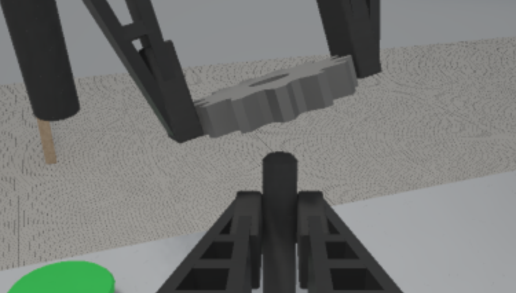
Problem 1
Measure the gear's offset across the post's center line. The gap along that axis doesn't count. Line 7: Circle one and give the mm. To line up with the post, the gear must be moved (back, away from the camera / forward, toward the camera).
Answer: Forward, toward the camera, 4.7 mm

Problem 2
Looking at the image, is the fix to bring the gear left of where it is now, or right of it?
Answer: The fix is to bring it right.

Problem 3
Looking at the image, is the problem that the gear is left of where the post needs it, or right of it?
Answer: It's left of it.

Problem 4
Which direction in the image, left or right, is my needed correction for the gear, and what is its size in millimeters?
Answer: Right, 0.6 mm

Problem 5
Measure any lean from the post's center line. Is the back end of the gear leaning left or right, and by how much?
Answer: Left, 17°
